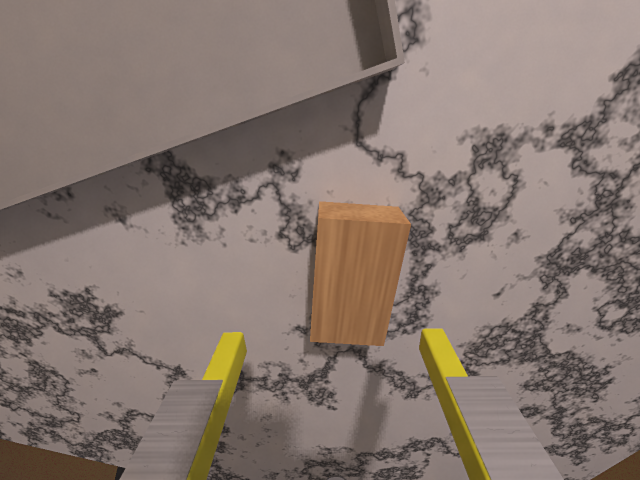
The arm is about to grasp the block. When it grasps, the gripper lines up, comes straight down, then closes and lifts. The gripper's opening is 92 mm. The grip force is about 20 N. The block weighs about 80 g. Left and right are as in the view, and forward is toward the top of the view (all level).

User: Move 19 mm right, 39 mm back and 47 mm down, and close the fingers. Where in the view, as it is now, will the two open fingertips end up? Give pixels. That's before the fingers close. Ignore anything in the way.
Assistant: [292, 333] and [417, 330]

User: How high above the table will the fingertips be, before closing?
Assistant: 12 mm

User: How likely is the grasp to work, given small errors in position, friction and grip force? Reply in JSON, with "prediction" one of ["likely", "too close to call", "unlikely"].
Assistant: {"prediction": "too close to call"}

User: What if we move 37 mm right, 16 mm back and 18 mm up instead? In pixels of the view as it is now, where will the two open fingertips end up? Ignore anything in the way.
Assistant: [314, 394] and [502, 392]

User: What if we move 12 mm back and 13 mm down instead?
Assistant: [253, 340] and [409, 337]
